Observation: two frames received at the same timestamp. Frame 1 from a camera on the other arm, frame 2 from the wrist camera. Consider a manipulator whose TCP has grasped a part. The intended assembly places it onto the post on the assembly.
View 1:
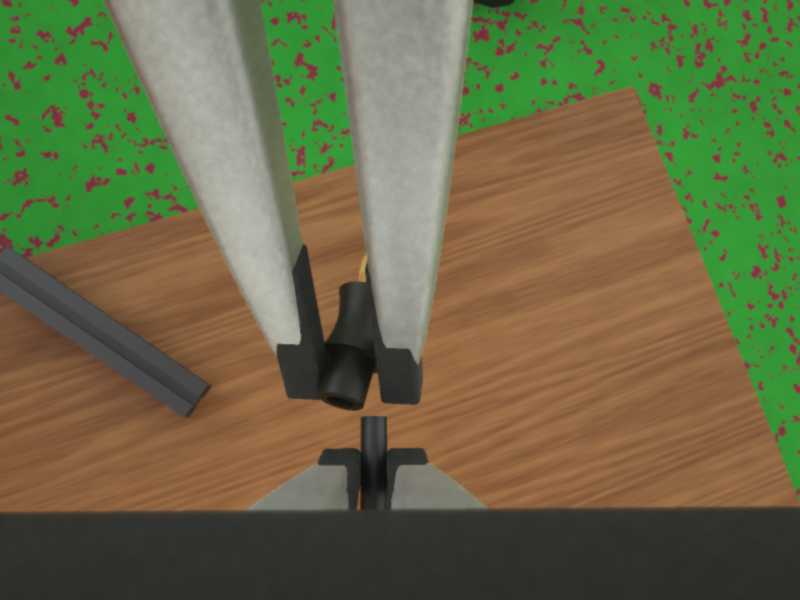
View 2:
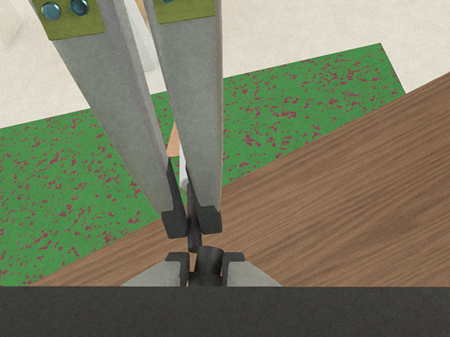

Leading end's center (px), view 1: (340,402)
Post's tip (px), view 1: (373,416)
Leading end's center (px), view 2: (211,248)
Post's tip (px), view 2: (195,249)
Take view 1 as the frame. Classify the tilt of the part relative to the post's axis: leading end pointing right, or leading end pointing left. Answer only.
Left
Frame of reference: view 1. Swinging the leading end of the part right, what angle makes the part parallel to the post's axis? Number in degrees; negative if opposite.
+15
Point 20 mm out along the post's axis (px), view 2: (196,292)
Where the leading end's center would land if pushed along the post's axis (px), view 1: (340,415)
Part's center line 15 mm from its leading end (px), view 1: (356,346)
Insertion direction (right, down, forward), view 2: [-0.07, -0.78, 0.62]
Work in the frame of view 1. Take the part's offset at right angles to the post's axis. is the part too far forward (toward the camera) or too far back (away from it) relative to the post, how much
too far forward, 5.3 mm
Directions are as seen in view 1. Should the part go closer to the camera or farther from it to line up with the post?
Farther
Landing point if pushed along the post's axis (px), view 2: (210,242)
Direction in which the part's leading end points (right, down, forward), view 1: [-0.24, 0.87, -0.44]
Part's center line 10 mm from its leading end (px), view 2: (207,271)
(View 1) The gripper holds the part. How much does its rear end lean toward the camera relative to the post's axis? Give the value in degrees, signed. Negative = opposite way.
-14
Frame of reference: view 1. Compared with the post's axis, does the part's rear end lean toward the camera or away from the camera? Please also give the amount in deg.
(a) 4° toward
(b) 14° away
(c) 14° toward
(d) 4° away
b
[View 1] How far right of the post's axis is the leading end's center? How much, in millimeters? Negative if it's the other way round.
-8.3
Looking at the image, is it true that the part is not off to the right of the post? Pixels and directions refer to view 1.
Yes
